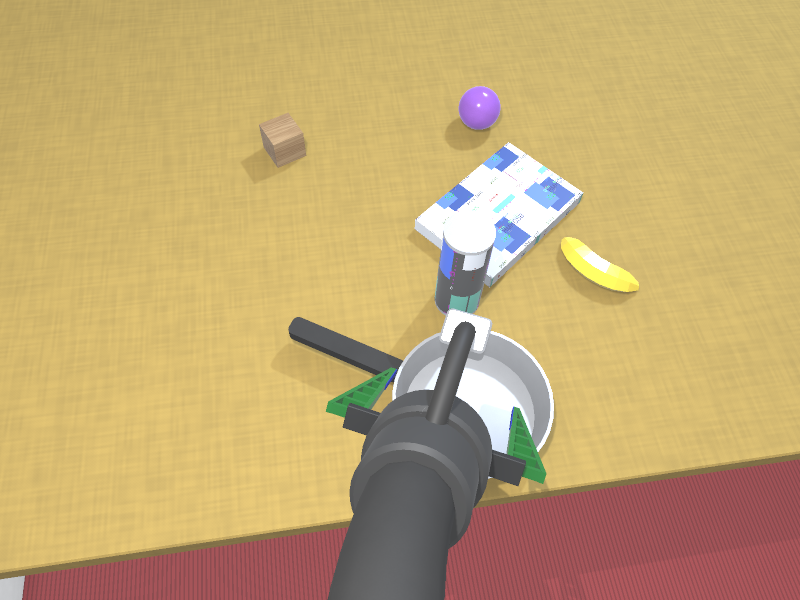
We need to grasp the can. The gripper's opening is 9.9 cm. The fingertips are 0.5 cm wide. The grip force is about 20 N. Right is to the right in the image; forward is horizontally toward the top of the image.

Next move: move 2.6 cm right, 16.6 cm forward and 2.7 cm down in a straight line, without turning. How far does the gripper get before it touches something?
All the way
